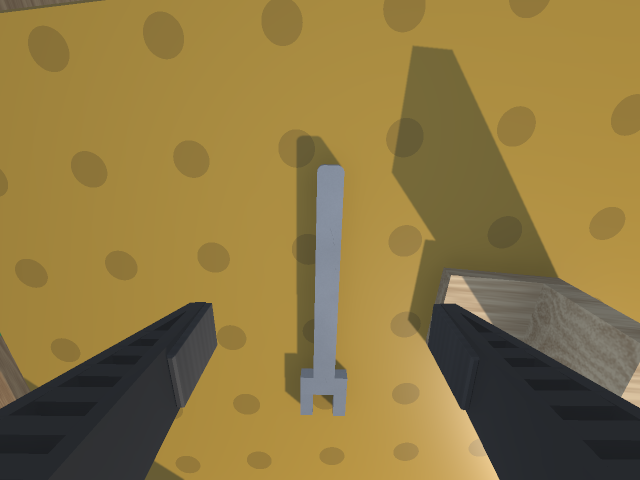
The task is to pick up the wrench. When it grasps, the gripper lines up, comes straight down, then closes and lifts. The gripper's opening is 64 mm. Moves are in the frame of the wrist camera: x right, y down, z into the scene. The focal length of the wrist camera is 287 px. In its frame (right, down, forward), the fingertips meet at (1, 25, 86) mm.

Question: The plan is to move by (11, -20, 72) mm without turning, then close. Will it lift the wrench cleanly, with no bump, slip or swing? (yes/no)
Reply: no
